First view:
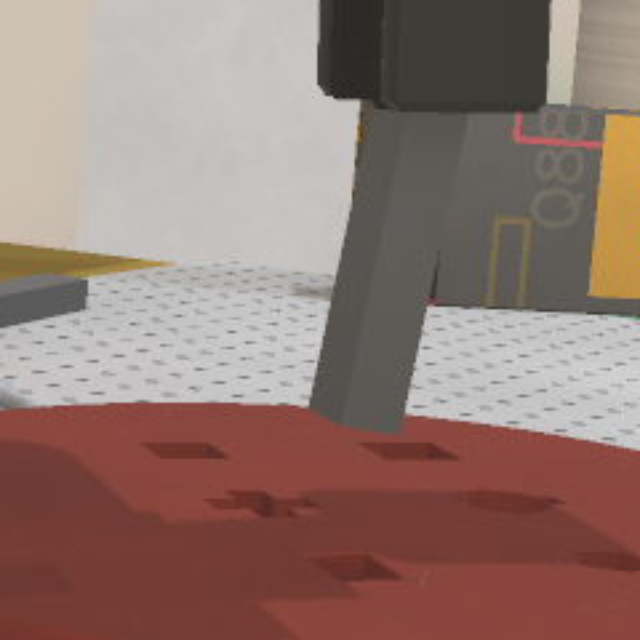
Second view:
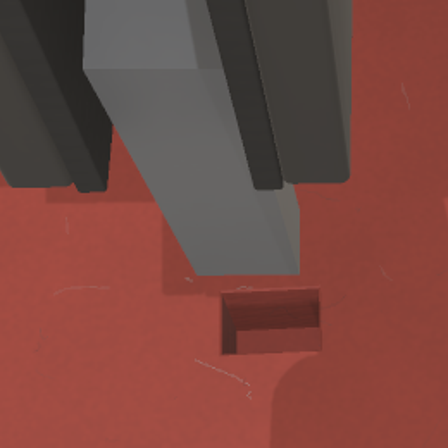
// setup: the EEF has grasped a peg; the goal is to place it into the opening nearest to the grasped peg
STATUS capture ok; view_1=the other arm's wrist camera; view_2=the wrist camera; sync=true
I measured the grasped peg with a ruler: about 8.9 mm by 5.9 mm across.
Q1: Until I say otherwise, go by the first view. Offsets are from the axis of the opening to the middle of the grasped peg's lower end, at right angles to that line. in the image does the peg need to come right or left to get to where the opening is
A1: right
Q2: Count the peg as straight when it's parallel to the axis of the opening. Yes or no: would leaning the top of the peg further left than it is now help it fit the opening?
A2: yes
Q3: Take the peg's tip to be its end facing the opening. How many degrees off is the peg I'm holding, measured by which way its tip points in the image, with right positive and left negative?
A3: -7°
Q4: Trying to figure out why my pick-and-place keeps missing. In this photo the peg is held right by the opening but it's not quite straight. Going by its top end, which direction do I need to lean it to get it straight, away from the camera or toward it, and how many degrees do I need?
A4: Toward the camera, 4°
